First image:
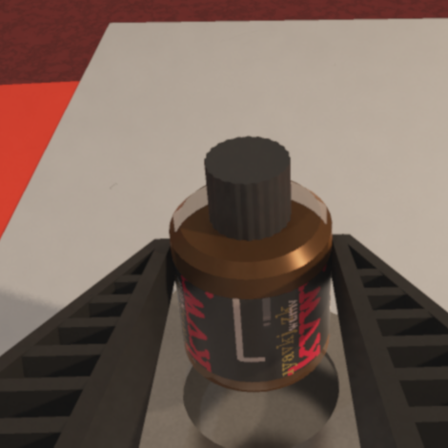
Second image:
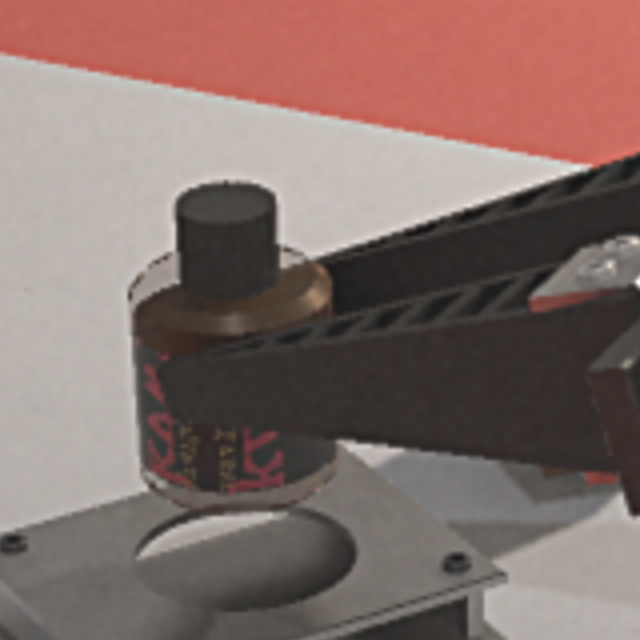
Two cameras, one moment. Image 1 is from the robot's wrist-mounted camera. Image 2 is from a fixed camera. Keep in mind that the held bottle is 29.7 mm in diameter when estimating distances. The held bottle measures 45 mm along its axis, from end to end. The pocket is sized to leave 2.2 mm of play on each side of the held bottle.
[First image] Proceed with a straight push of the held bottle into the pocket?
Yes. It's lined up and straight, so push it straight in.
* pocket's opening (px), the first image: x=260, y=383
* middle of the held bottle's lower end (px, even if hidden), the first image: x=257, y=339
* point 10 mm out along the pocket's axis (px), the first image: x=259, y=351
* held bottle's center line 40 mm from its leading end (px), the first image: x=248, y=181
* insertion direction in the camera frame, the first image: [0.02, 0.83, 0.56]
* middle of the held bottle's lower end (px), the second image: x=240, y=474
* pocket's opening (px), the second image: x=245, y=554
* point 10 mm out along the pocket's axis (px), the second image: x=242, y=496
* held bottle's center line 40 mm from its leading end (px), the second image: x=227, y=231
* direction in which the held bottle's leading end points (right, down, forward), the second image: [0.03, 0.89, 0.45]
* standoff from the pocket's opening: 13.9 mm
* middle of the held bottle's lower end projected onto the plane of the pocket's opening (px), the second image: x=244, y=556
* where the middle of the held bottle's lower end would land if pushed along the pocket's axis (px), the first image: x=259, y=383
